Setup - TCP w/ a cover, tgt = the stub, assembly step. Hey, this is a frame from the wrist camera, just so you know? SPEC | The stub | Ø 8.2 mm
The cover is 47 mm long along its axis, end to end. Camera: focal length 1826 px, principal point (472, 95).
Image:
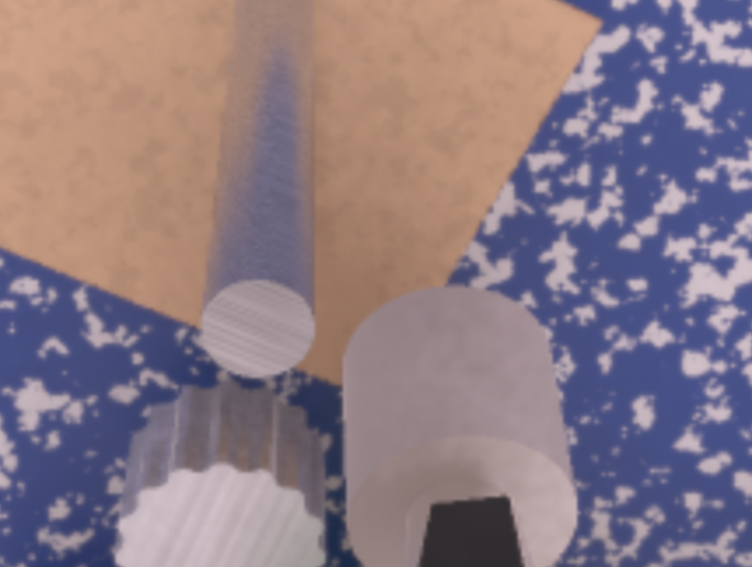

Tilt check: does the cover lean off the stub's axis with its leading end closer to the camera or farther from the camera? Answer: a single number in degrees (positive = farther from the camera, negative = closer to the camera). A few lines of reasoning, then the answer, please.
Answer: If it were straight, the cover would be seen about 33° from end-on
It's seen about 42° from end-on
Its rear end leans 42 - 33 = 9° farther from the camera, so its leading end points closer to the camera
=> -9
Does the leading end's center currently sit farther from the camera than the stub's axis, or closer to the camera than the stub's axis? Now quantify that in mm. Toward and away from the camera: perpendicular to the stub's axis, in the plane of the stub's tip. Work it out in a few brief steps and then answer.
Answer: Leading end at (447, 364), stub at (257, 329)
Gap along the axis ≈ 8.8 mm
Pushed straight on, it lands at (439, 296)
Its miss has a component of 25.1 px closer to the camera
Scale that way ≈ 12.06 px/mm
Offset = 25.1 / 12.06 = 2.1 mm
=> closer, 2.1 mm
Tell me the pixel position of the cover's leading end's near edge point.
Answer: (447, 283)
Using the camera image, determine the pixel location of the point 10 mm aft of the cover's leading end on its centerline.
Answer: (458, 472)
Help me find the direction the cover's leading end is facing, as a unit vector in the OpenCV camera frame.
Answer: [-0.08, -0.55, 0.83]
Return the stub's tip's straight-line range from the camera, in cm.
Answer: 13.2 cm
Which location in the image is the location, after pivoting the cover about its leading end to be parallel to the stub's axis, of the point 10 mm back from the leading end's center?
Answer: (457, 452)
